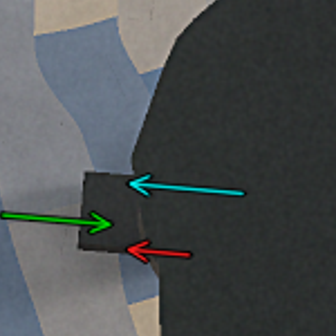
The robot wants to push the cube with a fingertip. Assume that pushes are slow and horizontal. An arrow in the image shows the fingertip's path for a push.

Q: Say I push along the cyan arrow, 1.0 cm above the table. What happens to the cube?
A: It slides, and turns counterclockwise by about 30° (seen from above).
